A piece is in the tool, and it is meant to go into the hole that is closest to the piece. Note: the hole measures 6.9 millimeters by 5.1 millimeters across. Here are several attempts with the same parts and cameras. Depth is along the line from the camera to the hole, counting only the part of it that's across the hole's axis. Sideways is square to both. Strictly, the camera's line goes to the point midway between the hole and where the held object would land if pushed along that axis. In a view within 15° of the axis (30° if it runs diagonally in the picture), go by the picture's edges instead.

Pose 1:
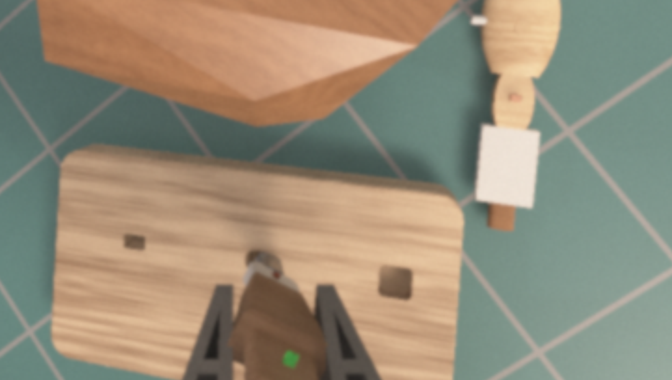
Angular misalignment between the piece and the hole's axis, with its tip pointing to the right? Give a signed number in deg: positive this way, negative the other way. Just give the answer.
-12.7
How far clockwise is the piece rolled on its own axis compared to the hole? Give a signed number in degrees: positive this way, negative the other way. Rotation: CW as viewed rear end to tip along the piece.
22.6
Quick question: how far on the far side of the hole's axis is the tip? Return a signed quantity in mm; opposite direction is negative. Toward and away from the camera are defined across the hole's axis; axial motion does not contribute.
-1.4
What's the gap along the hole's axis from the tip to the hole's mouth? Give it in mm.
0.9 mm

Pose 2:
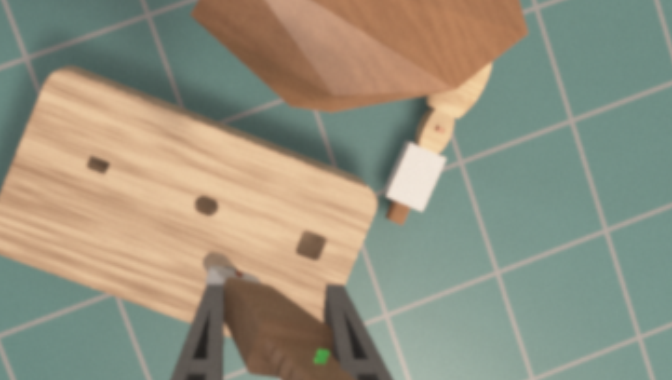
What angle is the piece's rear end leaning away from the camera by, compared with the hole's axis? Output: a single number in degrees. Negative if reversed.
2.9
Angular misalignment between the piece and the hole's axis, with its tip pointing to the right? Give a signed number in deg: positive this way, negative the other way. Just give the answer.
-20.0
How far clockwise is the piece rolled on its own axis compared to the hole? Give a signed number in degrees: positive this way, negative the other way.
-0.5
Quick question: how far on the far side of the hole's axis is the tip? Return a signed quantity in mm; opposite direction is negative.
4.0
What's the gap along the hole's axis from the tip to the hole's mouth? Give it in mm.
27.5 mm

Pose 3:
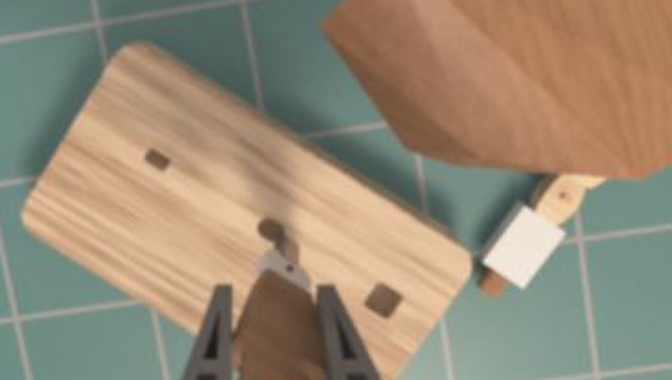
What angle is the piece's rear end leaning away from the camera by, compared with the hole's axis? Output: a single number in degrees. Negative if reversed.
7.6
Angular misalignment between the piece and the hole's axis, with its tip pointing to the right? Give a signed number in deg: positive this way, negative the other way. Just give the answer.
5.4
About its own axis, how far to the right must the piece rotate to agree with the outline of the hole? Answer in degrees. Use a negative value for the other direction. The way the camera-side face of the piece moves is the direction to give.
0.4
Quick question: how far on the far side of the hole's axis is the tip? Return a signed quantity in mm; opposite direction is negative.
3.1
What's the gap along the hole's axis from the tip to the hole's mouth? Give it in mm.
1.6 mm

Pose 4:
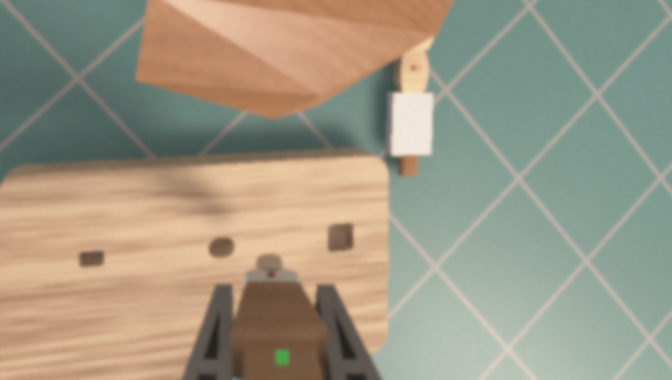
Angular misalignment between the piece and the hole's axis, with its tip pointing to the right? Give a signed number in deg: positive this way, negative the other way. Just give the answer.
11.1
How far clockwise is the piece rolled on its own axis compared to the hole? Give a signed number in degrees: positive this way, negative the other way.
0.0
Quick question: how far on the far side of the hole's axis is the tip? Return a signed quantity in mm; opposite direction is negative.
4.7
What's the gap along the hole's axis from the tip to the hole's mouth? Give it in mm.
11.5 mm

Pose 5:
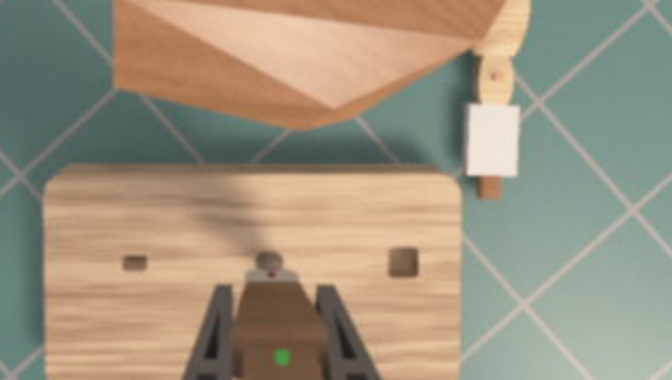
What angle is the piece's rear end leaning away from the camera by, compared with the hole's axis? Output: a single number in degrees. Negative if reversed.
0.0
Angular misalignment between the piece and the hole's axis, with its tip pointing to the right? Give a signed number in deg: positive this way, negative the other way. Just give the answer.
0.0
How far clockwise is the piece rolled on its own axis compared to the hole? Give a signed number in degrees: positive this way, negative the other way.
0.0
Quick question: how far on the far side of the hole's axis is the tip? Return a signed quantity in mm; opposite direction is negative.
0.0
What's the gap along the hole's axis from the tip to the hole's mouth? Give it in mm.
0.2 mm
